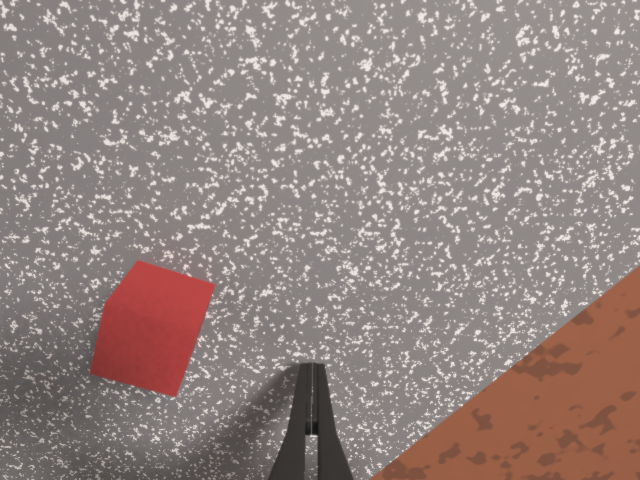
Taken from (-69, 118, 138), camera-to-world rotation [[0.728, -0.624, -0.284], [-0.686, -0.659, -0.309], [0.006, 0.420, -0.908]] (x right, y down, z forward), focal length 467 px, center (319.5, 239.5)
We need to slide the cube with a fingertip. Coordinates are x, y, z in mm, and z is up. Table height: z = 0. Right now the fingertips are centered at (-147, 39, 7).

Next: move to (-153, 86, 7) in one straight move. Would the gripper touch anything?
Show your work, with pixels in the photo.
Path of the gripper's tip: (312, 369) to (198, 295)
Height above the table: 7 mm to 7 mm
After 38 mm, a finger hits the cube at (192, 340).
Answer: Yes.
